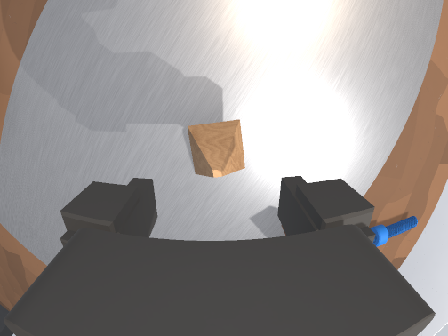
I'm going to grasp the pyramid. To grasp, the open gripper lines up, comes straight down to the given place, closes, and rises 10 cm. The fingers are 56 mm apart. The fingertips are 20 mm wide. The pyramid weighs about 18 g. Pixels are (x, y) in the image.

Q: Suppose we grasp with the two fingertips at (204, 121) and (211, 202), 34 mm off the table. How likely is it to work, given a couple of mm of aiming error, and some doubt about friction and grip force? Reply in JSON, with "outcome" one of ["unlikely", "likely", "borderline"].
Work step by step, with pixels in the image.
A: Way in: clear.
The fingers overlap it by 14 mm from their tips.
Width at the pads: 13 mm
Once gripped, the pads press on it about 20° from head-on.
Weight: about 18 g
Center of mass: (217, 153), 1 mm horizontally from the middle of where it's gripped
The pads can hold that.
Answer: {"outcome": "likely"}
